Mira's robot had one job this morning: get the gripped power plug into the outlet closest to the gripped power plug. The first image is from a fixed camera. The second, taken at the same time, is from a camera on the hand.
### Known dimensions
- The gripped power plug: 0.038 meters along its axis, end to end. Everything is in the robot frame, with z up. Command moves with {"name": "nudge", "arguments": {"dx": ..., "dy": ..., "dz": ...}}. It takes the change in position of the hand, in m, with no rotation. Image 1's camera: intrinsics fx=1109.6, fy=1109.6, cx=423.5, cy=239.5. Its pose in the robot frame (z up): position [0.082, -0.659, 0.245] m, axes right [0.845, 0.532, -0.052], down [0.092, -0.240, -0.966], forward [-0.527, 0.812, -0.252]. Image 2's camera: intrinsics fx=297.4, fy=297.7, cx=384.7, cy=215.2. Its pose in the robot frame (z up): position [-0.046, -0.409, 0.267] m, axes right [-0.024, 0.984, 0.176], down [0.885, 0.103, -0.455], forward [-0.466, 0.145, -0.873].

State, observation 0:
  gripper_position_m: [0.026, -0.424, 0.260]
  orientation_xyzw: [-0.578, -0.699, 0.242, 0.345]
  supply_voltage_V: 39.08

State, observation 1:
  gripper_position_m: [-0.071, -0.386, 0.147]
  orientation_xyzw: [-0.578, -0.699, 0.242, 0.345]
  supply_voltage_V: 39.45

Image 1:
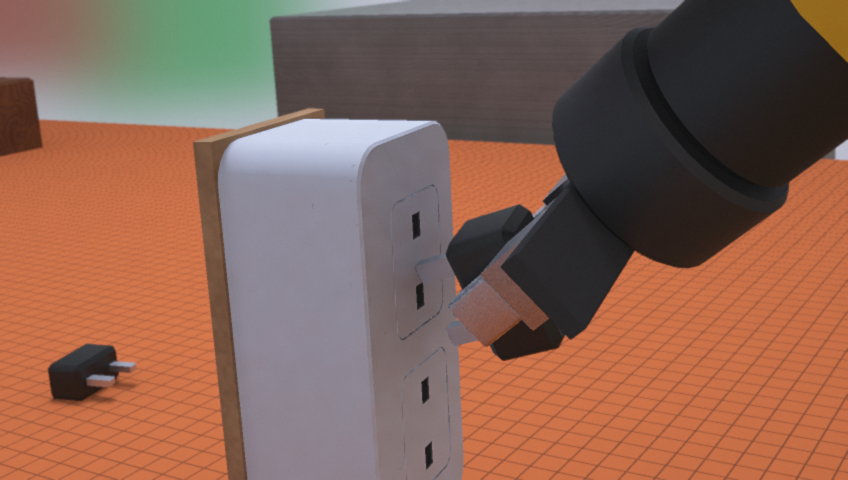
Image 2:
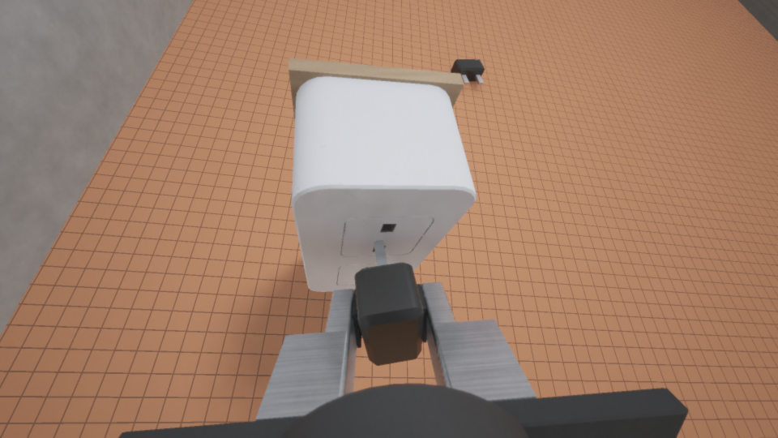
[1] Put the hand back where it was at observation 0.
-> {"name": "nudge", "arguments": {"dx": 0.097, "dy": -0.038, "dz": 0.113}}
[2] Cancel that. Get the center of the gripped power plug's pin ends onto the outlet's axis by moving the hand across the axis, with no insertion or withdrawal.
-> {"name": "nudge", "arguments": {"dx": 0.000, "dy": -0.001, "dz": 0.013}}
